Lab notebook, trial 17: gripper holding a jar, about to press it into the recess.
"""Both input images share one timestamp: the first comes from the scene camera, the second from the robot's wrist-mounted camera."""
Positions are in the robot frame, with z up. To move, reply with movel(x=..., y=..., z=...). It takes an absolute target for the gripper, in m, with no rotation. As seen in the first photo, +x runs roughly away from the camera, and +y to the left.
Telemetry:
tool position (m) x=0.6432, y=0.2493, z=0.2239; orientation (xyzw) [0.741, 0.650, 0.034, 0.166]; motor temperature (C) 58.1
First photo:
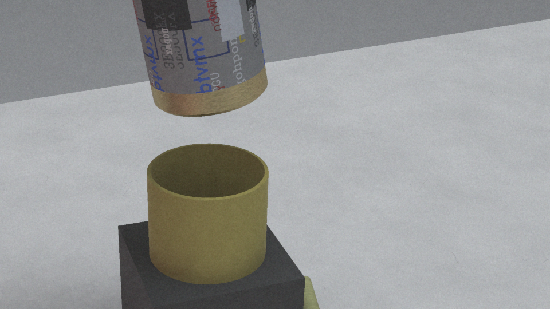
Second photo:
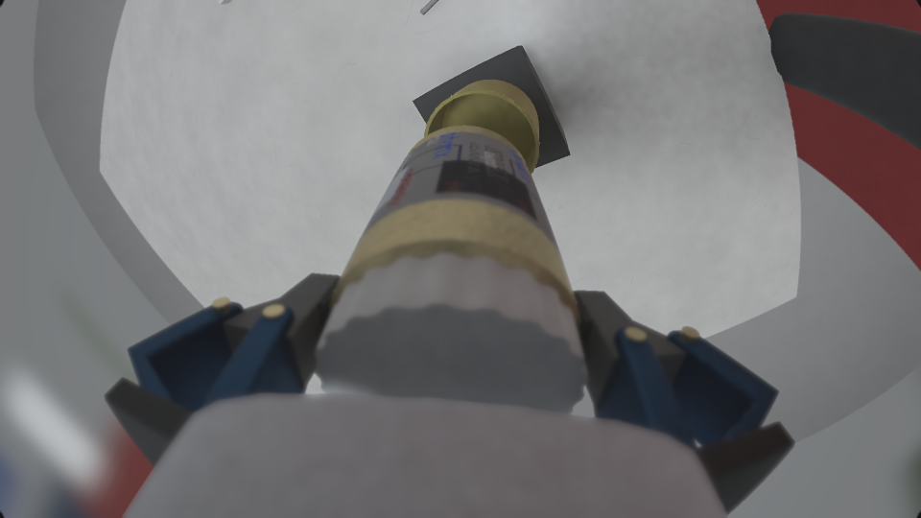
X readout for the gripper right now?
0.6432

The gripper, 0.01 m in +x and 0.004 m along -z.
movel(x=0.6532, y=0.2493, z=0.2199)
